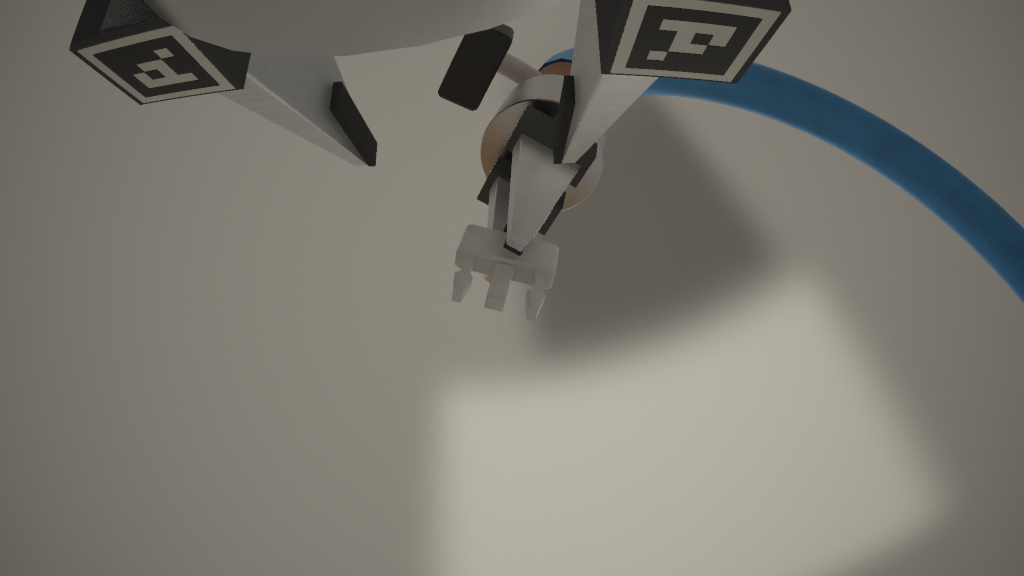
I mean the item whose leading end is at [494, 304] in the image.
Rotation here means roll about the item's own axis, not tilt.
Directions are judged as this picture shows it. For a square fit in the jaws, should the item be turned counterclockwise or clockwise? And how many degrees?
clockwise, 15.9°
